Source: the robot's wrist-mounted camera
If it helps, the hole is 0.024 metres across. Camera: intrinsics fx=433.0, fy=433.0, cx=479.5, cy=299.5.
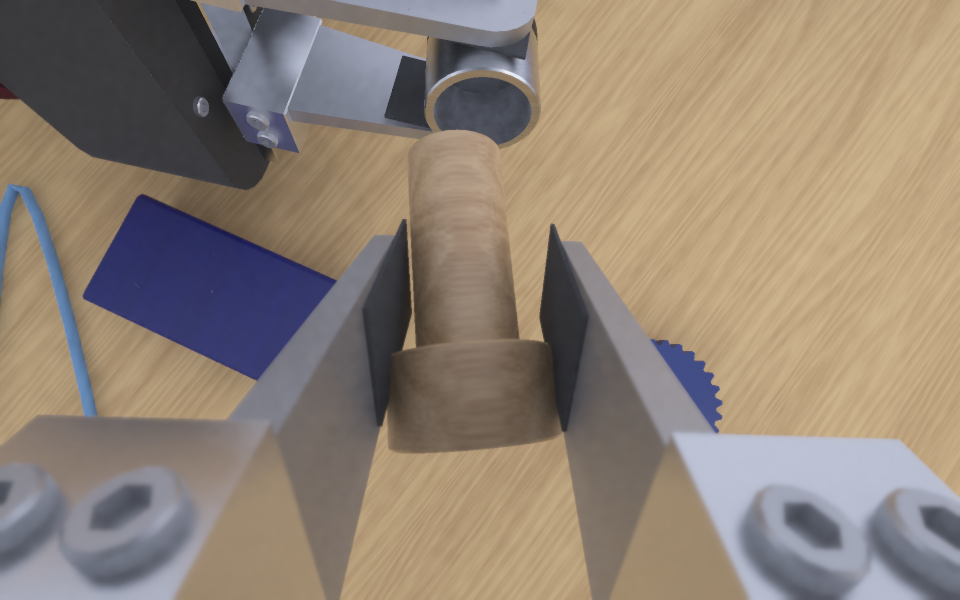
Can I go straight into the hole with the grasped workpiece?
Not yet. Tilt the grasped workpiece's tail end 5 deg left and 3 deg closer to the camera, pivoting on its tip. Shift the grasped workpiece 6.4 mm right and 8.7 mm farther from the camera. Then guide it straight in.
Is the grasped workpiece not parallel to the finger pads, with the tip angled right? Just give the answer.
No
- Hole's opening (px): [482, 115]
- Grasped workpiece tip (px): [453, 158]
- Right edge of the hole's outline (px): [530, 116]
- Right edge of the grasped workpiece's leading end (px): [499, 156]
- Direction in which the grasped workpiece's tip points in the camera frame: [-0.08, -0.97, 0.24]
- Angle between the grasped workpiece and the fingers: 45 deg
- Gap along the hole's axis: 18.8 mm
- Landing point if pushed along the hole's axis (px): [455, 87]
